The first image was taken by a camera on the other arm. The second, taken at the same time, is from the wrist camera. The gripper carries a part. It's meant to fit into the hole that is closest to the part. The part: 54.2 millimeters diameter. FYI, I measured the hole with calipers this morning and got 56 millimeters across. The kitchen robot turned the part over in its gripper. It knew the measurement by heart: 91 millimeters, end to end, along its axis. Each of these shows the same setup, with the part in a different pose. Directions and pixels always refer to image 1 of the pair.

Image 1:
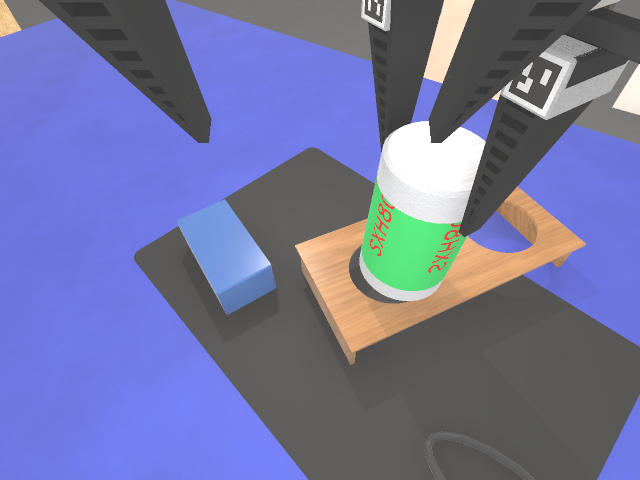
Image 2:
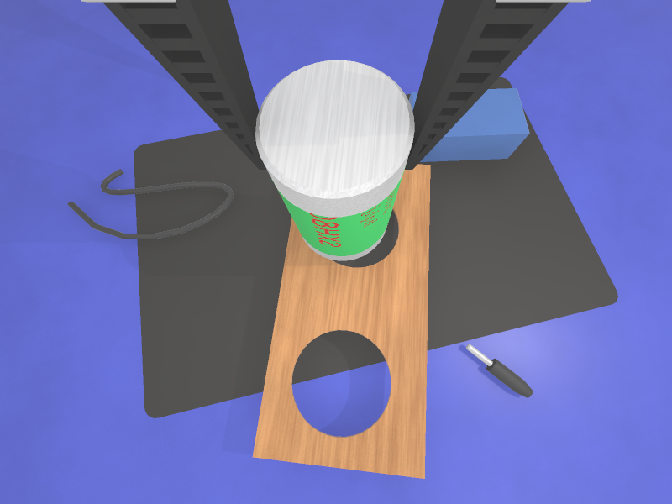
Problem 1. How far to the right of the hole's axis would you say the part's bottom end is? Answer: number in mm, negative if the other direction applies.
6.9
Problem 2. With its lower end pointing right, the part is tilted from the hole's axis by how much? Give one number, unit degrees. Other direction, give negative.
-4
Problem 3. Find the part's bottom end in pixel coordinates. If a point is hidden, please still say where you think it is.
(400, 265)
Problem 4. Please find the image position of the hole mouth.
(389, 268)
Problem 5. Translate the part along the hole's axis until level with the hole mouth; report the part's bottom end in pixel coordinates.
(397, 277)
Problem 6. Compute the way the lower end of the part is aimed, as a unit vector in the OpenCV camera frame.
[-0.04, 0.62, 0.78]

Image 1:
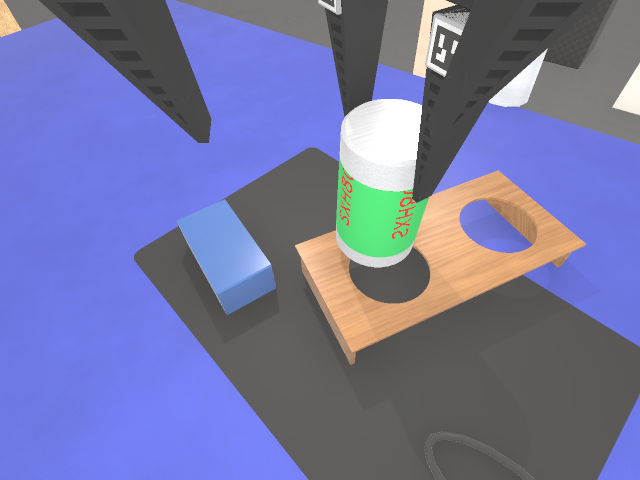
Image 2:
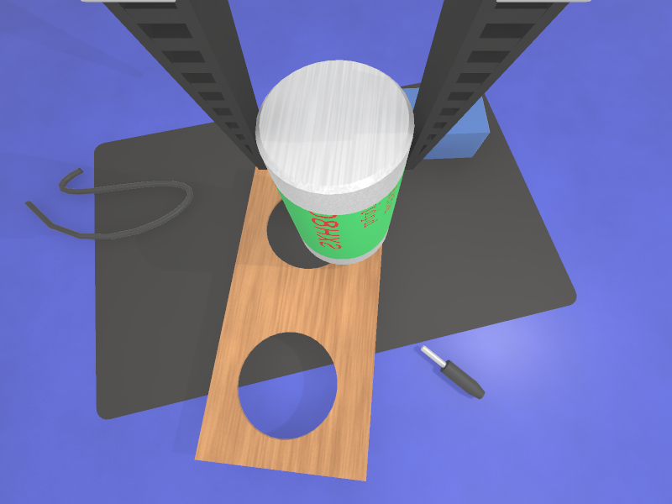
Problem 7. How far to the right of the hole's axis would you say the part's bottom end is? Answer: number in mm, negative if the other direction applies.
-13.5
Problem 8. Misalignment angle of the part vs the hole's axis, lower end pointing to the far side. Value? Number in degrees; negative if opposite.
3
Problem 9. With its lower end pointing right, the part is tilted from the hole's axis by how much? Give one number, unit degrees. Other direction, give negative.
-2
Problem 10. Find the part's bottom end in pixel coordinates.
(374, 236)
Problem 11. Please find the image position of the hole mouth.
(389, 268)
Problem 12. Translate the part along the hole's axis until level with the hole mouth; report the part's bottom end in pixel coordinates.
(372, 246)
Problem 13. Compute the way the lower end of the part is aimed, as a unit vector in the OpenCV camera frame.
[0.00, 0.60, 0.80]

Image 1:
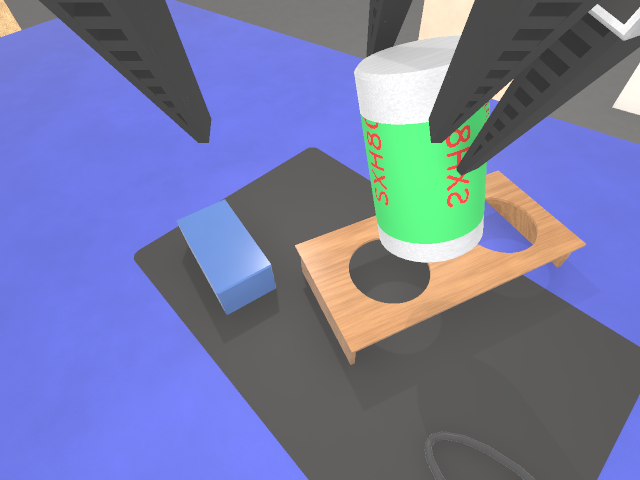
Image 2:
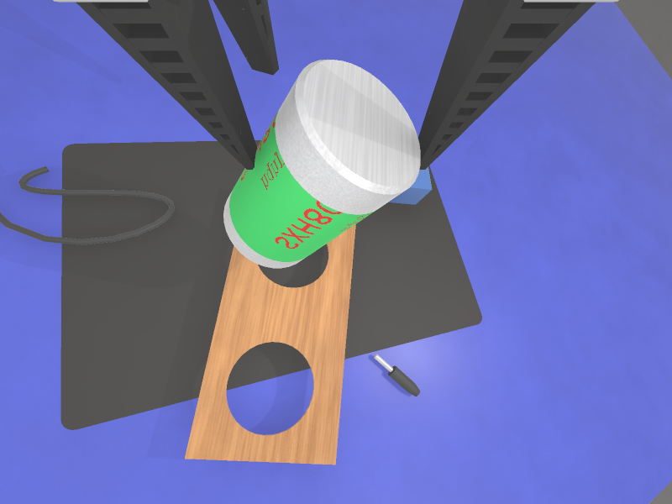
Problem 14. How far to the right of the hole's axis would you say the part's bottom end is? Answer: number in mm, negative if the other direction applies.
18.1
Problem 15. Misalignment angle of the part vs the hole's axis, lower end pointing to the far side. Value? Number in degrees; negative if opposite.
-9
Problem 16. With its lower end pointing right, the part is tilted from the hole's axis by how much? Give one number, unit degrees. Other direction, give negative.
14
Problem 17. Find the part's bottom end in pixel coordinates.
(429, 232)
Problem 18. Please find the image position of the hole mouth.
(389, 268)
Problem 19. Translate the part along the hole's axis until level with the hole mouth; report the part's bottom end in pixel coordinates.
(413, 286)
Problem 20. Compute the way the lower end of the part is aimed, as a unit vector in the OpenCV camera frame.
[0.22, 0.78, 0.59]

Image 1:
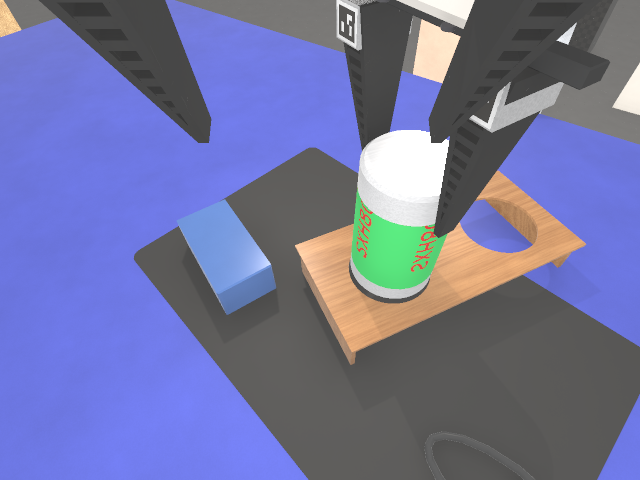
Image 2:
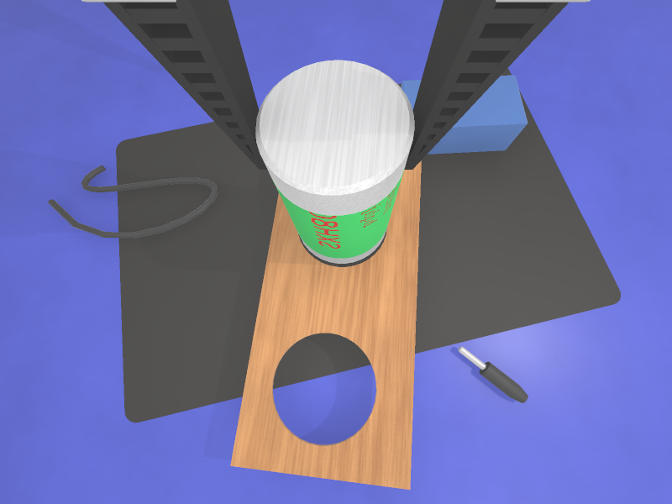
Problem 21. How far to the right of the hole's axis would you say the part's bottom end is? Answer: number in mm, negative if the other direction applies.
0.1
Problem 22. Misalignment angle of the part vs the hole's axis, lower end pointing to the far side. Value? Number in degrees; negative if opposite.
1
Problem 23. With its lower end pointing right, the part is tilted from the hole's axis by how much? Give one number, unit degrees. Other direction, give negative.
-2
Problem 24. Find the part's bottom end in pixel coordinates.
(390, 265)
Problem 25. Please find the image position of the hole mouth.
(389, 268)
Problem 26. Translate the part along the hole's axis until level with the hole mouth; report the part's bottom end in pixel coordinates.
(389, 268)
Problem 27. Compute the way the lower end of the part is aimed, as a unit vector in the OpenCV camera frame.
[0.01, 0.62, 0.79]

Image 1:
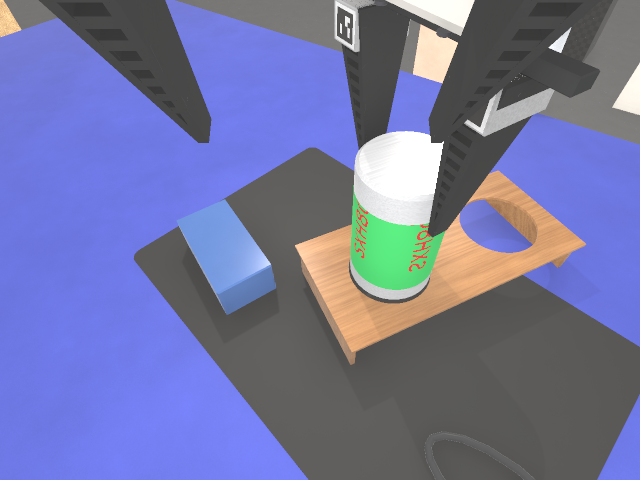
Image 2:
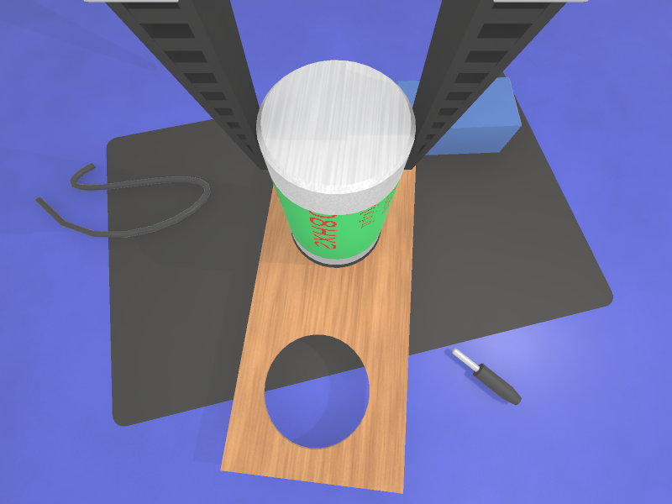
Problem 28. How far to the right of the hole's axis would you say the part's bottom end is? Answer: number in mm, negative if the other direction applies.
0.0
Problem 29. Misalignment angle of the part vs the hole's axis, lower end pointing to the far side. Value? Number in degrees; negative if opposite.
0
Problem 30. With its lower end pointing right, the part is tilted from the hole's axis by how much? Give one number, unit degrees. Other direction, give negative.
0
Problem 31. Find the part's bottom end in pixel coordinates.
(389, 266)
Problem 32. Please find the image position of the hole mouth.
(389, 268)
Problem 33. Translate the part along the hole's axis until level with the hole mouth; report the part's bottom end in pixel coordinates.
(389, 268)
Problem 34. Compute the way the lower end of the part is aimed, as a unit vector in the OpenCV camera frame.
[0.03, 0.64, 0.77]

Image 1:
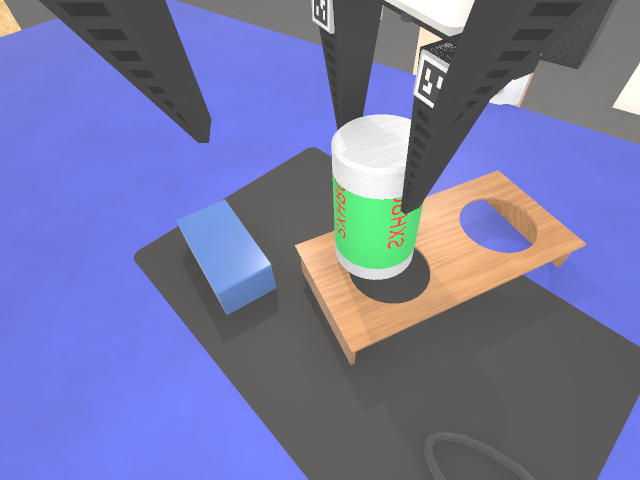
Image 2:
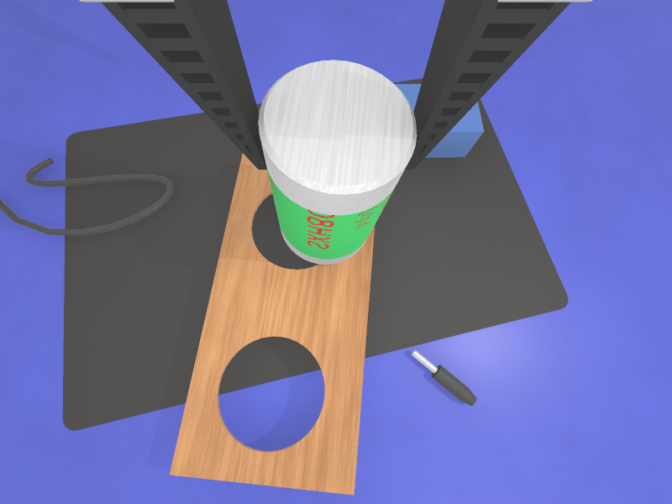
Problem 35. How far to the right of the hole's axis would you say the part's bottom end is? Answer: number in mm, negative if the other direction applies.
-12.5
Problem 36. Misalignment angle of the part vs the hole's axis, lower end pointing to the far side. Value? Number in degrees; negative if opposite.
-2
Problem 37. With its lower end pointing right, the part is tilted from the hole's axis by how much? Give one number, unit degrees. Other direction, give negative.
2
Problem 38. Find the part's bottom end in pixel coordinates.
(373, 250)
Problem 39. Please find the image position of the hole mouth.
(389, 268)
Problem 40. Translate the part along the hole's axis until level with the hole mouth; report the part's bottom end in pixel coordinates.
(373, 252)
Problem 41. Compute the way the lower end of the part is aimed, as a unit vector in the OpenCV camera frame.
[0.06, 0.67, 0.74]
